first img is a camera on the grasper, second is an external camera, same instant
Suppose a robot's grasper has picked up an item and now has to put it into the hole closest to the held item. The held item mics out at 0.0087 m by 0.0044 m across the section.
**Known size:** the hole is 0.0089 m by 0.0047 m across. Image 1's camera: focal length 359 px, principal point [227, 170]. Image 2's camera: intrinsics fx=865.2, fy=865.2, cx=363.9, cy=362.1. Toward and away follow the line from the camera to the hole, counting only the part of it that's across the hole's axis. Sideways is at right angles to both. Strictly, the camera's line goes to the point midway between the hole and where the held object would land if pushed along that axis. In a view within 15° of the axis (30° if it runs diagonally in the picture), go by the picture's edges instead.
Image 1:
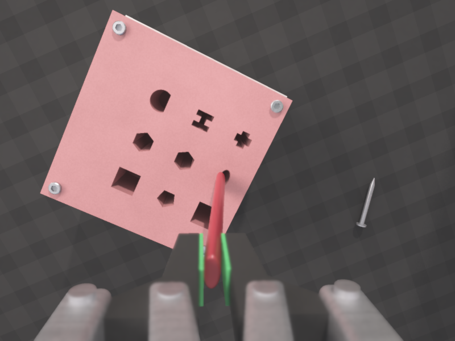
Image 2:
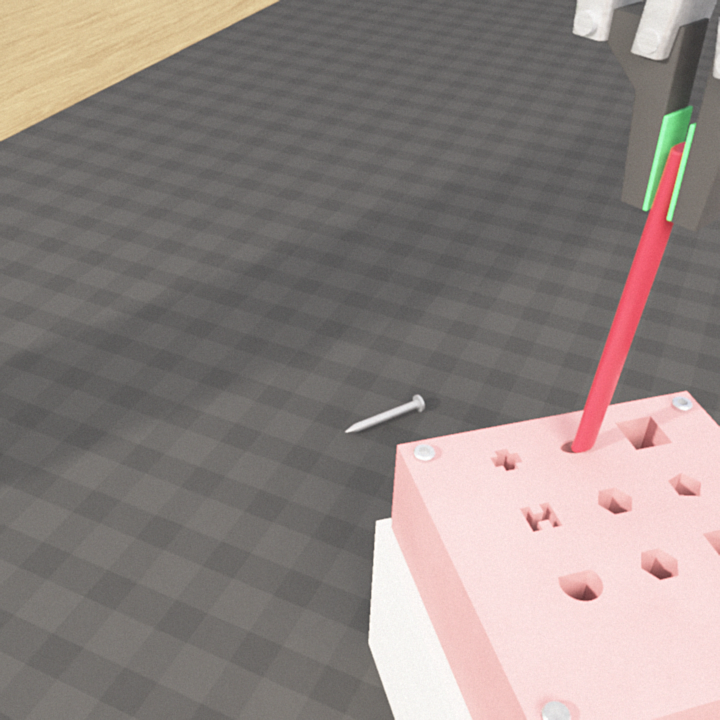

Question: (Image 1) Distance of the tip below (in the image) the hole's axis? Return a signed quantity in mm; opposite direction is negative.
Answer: 0.5

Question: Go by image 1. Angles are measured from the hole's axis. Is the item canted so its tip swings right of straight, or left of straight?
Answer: Right

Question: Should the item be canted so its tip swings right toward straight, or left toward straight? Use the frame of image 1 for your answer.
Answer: Left

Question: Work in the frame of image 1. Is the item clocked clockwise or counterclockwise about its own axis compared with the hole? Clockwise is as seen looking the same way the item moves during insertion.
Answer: counterclockwise

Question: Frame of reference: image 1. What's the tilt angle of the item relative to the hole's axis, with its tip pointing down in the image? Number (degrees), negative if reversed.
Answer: -1

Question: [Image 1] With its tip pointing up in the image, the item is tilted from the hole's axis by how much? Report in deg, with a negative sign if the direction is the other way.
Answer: 1

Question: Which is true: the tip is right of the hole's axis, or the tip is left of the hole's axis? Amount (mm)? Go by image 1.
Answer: 1.6 mm left

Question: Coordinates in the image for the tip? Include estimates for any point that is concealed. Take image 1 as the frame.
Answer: [220, 180]

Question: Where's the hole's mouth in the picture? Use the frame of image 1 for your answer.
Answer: [223, 178]

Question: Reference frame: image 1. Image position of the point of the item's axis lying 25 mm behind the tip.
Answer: [218, 196]

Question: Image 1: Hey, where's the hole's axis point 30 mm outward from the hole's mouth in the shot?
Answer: [226, 196]

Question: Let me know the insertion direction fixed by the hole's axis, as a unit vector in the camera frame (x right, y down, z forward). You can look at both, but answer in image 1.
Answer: [-0.05, -0.21, 0.98]

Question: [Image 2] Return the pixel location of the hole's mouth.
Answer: [576, 446]

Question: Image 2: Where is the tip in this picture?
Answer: [583, 445]

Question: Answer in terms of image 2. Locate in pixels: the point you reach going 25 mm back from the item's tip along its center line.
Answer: [607, 374]

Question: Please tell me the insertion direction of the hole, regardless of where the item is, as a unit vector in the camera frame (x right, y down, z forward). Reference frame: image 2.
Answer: [-0.03, 0.79, 0.62]

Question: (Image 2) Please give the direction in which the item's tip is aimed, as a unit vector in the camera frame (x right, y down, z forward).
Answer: [-0.08, 0.77, 0.64]

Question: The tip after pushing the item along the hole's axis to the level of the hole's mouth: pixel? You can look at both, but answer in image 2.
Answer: [582, 448]

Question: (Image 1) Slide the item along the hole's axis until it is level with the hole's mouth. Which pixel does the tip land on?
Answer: [220, 180]

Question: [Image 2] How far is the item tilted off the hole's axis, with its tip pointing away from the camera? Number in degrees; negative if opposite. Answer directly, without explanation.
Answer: 1
